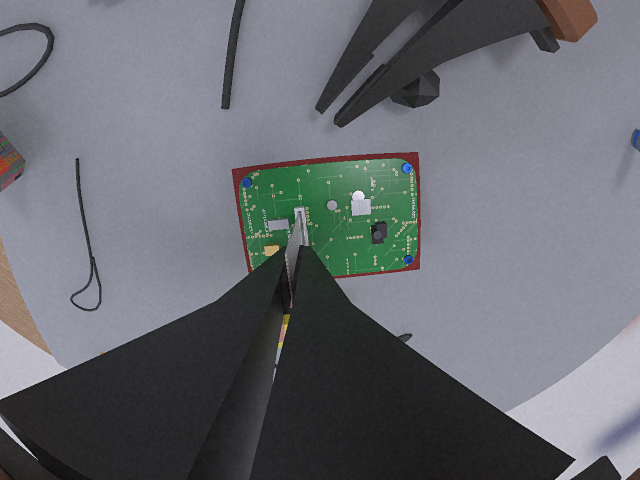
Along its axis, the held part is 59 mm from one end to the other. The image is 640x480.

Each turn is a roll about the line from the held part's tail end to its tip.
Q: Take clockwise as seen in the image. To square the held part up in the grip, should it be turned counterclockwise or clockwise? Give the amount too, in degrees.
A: 5.6° clockwise
